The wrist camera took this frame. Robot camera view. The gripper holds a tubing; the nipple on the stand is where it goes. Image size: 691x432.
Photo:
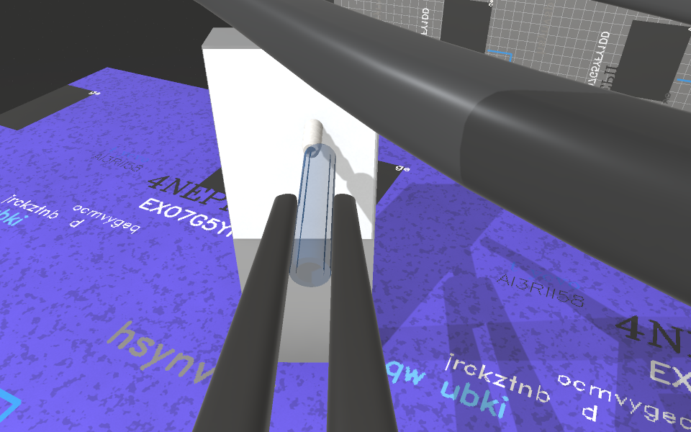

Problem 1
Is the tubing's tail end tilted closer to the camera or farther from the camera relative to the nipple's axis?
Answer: Farther
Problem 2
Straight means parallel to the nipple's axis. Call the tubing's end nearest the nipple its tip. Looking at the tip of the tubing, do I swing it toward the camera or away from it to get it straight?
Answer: Away
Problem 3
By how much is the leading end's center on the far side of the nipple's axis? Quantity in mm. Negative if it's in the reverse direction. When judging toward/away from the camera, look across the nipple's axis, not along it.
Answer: 0.6
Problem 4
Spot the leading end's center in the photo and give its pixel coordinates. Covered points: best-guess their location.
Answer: [320, 157]
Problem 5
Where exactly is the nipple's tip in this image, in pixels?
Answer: [311, 151]
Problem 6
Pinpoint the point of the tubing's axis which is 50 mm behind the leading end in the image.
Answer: [310, 270]
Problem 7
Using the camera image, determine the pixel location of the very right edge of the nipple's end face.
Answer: [318, 151]
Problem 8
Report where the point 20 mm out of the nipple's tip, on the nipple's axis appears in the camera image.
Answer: [307, 185]
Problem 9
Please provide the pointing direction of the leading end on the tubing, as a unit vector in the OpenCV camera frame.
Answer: [0.01, -0.64, 0.77]
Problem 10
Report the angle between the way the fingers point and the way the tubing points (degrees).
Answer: 4°
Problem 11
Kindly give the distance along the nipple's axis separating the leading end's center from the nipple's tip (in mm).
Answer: 2.1 mm
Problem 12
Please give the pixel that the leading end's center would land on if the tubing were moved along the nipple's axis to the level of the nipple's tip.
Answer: [320, 153]
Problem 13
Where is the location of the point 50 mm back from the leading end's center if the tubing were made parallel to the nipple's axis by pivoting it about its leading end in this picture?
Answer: [311, 263]
